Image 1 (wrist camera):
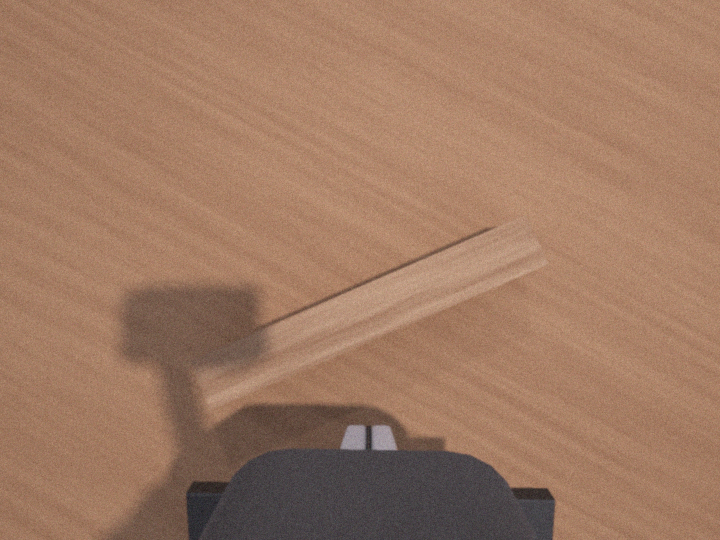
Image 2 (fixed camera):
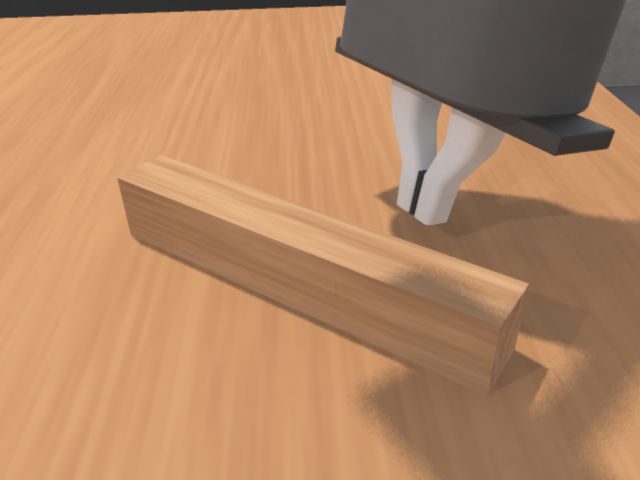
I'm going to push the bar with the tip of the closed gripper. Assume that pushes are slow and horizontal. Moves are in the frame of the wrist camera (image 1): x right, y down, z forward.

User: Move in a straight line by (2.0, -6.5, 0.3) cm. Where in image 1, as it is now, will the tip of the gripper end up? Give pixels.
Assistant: (415, 282)

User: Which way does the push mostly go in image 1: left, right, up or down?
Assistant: up

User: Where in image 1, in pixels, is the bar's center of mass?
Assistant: (368, 310)

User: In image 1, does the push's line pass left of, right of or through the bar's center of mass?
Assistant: Right of it

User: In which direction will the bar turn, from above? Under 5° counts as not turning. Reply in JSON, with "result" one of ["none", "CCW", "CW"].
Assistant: {"result": "CCW"}
